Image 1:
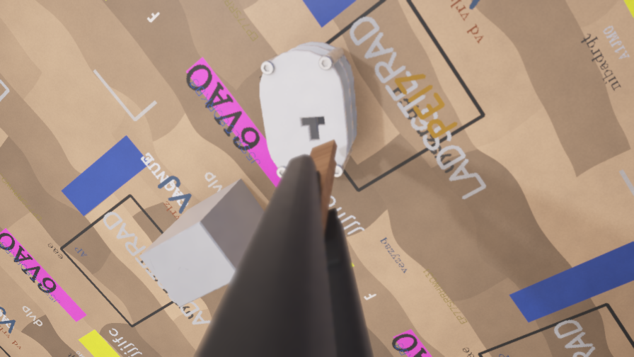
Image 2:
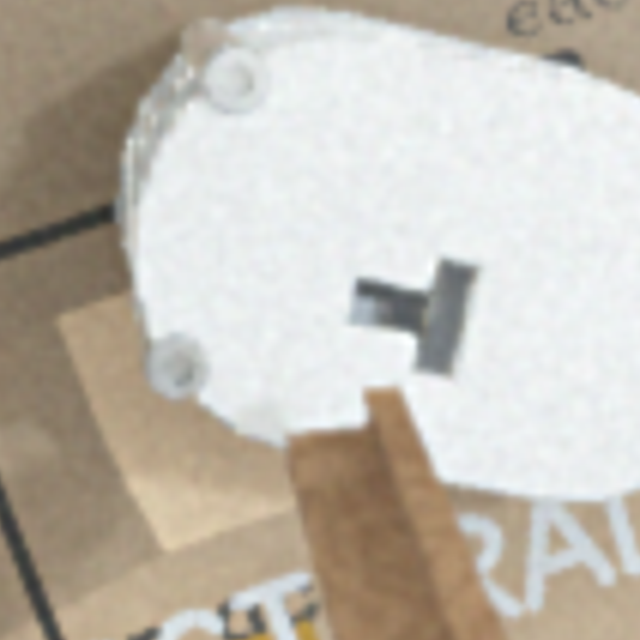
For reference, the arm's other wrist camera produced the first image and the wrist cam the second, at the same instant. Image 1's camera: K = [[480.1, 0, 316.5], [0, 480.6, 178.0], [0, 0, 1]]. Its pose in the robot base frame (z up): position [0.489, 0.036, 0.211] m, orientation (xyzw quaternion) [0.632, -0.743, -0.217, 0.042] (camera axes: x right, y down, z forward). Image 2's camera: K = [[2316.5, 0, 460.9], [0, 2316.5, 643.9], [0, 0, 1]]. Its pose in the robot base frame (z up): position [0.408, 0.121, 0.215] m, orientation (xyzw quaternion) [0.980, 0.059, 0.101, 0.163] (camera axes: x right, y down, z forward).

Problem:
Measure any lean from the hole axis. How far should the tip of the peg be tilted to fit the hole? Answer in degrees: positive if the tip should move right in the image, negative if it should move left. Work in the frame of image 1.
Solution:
+7°
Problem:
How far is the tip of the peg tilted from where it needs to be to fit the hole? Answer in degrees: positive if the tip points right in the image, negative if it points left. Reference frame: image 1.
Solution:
-7°
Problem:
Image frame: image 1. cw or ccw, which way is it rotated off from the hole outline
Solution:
ccw
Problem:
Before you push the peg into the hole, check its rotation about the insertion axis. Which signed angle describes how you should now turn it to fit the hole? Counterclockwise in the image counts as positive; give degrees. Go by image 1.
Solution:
-18°
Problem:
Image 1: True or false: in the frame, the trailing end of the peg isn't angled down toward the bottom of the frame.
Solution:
True
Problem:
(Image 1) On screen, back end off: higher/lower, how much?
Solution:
Higher, 2°
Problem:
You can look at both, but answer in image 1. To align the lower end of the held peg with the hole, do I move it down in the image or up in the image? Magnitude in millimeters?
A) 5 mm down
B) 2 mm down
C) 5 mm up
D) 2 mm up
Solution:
C
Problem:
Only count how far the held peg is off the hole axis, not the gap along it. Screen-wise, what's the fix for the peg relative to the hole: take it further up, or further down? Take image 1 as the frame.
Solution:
Take it further up on the screen.
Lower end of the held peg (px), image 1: (328, 154)
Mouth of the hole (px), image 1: (313, 129)
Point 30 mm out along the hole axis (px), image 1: (294, 153)
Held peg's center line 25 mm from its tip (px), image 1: (322, 177)
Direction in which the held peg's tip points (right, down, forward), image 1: [0.10, -0.35, 0.93]
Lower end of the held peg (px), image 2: (345, 444)
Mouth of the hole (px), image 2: (409, 313)
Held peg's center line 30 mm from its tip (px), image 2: (402, 614)
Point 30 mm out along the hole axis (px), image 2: (477, 399)
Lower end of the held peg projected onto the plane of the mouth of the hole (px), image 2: (320, 398)
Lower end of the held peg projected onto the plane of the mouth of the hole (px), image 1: (335, 141)
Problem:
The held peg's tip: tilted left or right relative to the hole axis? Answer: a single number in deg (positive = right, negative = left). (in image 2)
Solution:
+1
